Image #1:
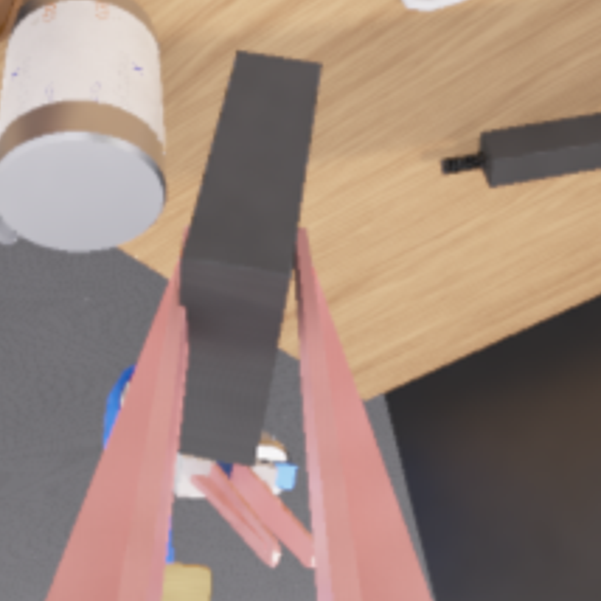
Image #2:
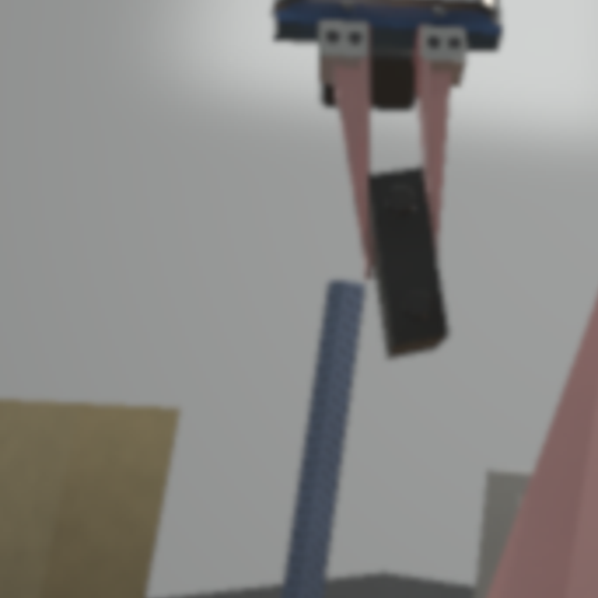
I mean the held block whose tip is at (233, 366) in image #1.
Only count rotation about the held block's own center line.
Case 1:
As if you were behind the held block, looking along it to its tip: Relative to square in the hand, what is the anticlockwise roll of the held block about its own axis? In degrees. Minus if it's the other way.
-8
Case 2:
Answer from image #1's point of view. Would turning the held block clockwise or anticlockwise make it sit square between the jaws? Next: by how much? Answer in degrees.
anticlockwise, 8°
